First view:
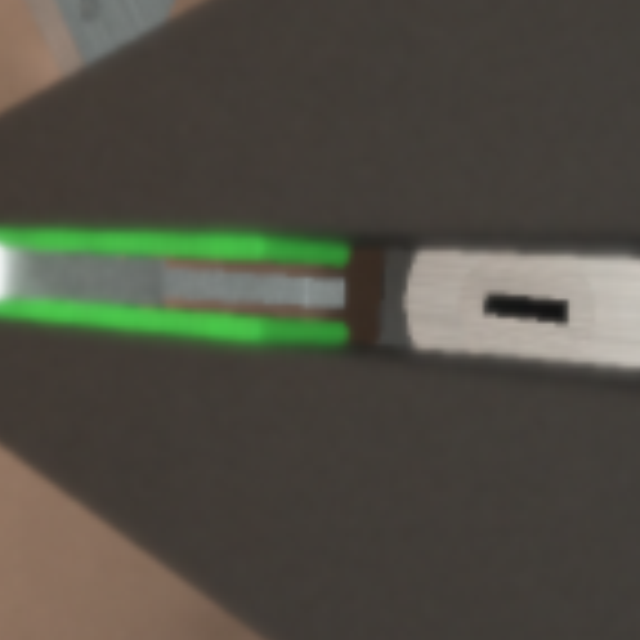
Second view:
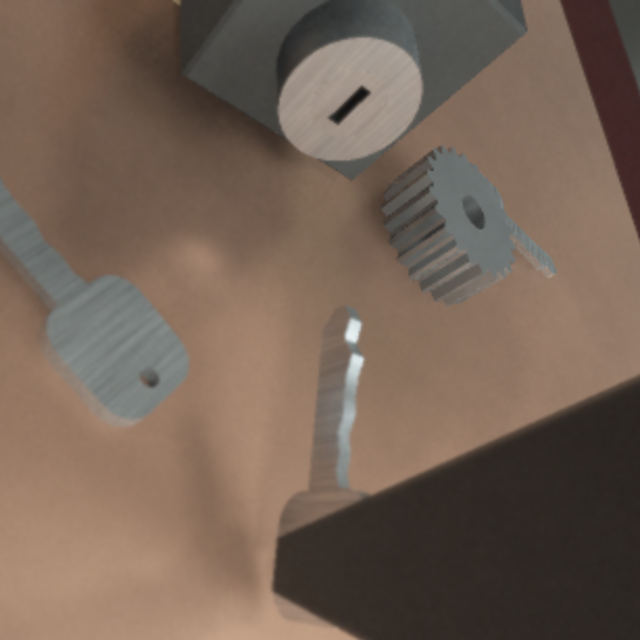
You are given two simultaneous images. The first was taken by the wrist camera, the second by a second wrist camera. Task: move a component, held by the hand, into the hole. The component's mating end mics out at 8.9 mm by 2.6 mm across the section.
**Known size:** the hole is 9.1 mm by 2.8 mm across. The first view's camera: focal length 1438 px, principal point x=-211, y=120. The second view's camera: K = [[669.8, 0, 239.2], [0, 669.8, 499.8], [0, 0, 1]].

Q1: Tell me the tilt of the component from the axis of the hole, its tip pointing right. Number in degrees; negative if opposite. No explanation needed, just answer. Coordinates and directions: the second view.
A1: 10

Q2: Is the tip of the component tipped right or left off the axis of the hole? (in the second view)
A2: right

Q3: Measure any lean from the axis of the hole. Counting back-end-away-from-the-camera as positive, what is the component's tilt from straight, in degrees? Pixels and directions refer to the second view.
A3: 9 degrees

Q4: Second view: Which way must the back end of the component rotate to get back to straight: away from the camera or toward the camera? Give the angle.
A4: Toward the camera, 9°

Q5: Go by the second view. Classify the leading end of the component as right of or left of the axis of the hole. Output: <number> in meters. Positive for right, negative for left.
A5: -0.0042

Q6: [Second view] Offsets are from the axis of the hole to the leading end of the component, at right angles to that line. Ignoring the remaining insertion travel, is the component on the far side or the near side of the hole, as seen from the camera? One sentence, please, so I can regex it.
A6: It is on the far side.

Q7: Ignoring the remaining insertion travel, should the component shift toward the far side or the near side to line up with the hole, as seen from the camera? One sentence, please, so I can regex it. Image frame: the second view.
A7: It should shift toward the near side.
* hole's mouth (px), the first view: x=525, y=307
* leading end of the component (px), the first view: x=332, y=293
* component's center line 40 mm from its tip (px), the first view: x=33, y=274
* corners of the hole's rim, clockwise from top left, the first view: x=485, y=291, x=569, y=300, x=567, y=324, x=483, y=315
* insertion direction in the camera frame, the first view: [0.68, 0.11, 0.72]
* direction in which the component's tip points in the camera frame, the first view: [0.83, 0.11, 0.55]
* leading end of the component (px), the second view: x=345, y=309
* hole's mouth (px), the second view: x=349, y=105
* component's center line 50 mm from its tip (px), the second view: x=321, y=586
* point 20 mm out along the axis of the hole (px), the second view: x=357, y=189
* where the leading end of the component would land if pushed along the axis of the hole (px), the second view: x=329, y=123
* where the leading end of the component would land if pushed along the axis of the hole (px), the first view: x=478, y=300
